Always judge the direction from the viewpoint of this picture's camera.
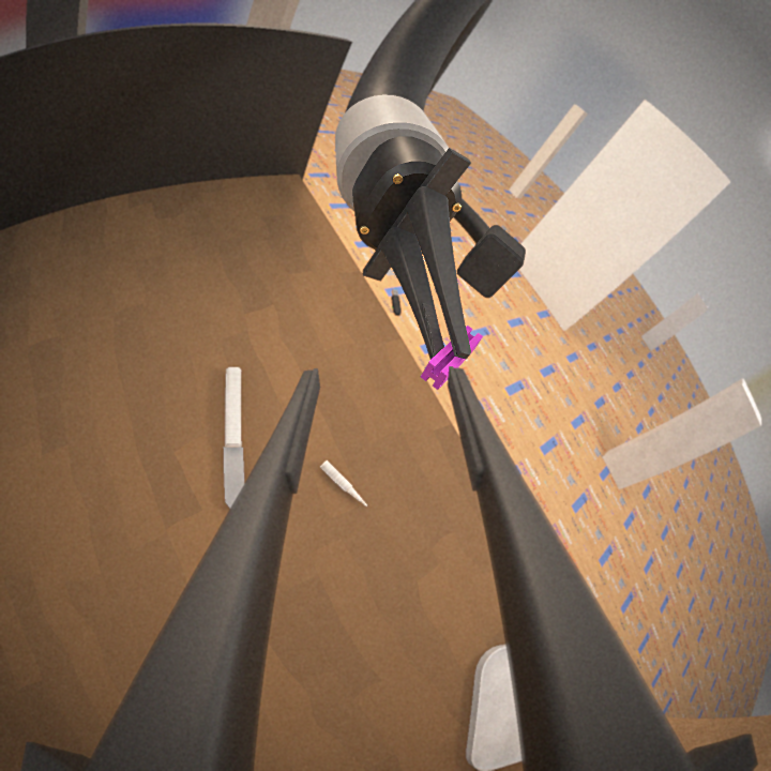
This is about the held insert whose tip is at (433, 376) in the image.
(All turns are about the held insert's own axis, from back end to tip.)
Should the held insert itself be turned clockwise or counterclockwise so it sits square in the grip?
clockwise
